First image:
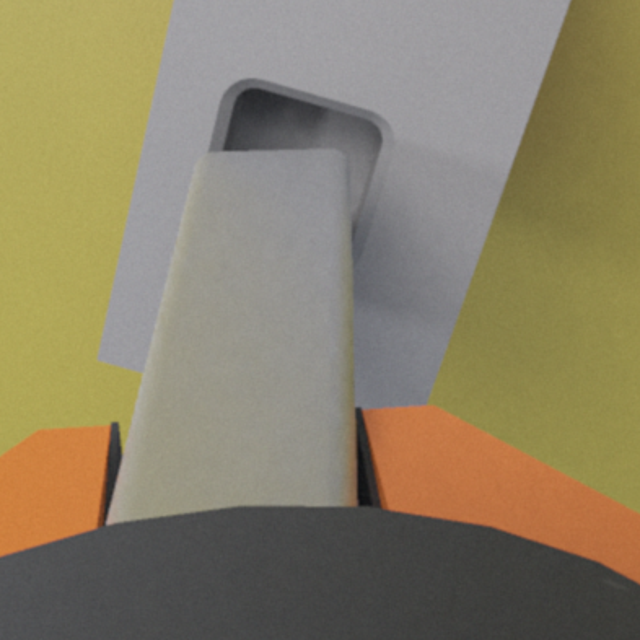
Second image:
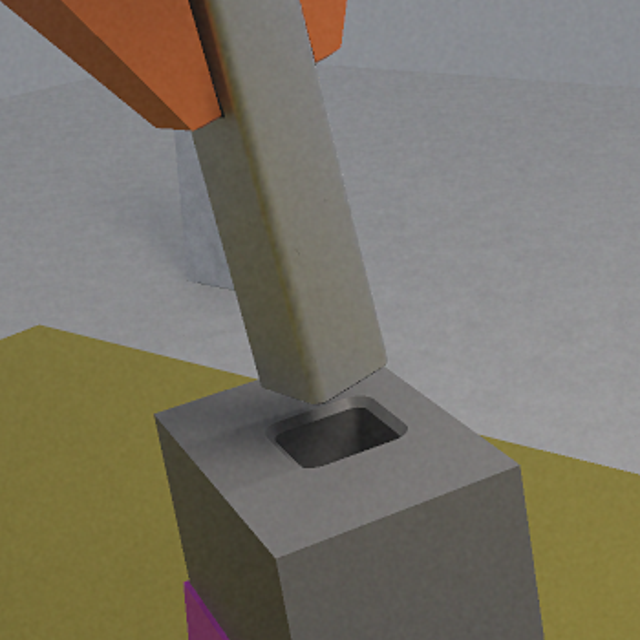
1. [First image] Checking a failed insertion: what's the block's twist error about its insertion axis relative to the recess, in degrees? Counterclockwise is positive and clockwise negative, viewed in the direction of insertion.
17°

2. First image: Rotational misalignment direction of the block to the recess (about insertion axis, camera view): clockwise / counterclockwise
counterclockwise

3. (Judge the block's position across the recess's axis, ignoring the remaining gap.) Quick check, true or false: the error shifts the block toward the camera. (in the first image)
False

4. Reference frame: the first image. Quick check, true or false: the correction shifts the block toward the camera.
True

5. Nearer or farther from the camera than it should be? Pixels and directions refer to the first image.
farther

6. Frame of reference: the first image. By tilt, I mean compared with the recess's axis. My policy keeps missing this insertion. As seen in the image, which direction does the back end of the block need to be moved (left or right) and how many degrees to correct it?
Left, 4 degrees

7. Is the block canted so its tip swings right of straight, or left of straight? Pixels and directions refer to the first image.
Left
